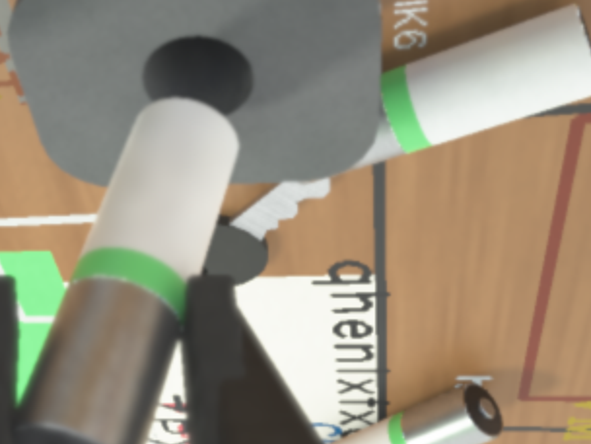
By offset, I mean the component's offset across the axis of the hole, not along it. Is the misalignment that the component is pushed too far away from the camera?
Yes
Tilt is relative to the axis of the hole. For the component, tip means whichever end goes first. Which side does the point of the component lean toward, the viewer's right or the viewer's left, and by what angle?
The viewer's right, 10°
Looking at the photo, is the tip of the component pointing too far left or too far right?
It's pointing too far right.
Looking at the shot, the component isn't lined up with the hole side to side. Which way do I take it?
Right
